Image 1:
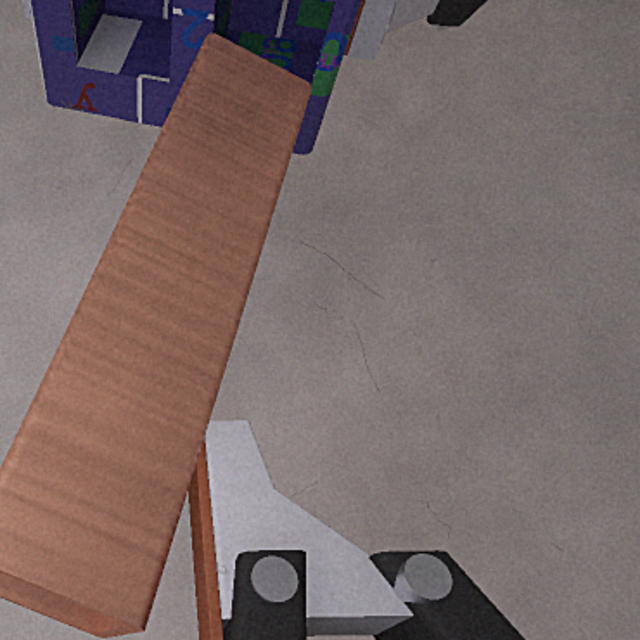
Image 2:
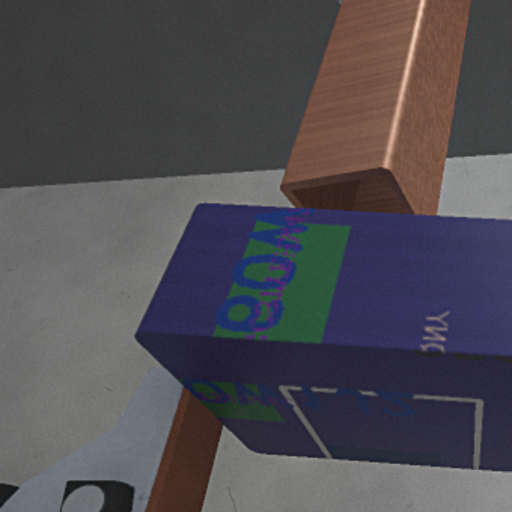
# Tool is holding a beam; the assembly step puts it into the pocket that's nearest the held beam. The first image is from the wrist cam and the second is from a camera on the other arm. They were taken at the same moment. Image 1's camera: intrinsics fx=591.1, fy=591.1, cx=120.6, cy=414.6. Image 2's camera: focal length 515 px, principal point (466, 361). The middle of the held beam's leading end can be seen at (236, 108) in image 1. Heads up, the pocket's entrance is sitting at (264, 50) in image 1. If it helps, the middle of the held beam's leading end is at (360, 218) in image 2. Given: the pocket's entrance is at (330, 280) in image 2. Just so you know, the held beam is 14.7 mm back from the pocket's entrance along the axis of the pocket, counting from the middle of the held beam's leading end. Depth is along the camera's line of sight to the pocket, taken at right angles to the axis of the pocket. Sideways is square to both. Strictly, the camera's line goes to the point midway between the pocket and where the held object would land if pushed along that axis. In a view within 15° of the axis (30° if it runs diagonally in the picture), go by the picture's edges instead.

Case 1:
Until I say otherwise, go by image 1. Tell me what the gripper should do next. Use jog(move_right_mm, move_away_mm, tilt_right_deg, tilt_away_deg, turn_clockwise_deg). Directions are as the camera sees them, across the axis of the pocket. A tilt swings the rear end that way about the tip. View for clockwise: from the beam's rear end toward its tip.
jog(1.6, -1.6, 2, 5, -16)
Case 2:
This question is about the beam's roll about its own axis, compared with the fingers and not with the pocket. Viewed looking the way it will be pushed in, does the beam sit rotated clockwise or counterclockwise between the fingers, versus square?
clockwise
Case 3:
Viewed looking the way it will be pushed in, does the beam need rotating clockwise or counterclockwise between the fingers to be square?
counterclockwise
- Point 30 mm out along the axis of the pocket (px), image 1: (227, 164)
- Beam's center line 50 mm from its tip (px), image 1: (153, 317)
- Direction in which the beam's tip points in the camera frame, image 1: [0.32, -0.83, 0.45]
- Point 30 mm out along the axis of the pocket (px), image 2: (364, 152)
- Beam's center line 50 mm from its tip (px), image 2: (404, 35)
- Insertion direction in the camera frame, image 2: [-0.08, 0.86, -0.50]
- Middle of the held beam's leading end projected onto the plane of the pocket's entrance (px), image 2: (343, 286)
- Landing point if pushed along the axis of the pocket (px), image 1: (253, 55)
